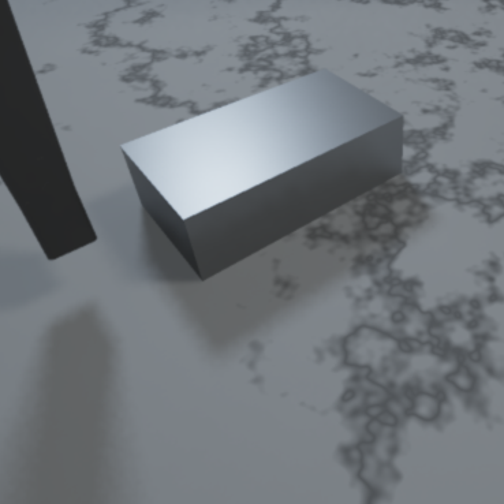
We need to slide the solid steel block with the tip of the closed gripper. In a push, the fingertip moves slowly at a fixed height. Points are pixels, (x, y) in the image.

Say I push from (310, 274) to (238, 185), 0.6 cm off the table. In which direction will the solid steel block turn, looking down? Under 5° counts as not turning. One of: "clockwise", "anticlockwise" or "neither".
clockwise
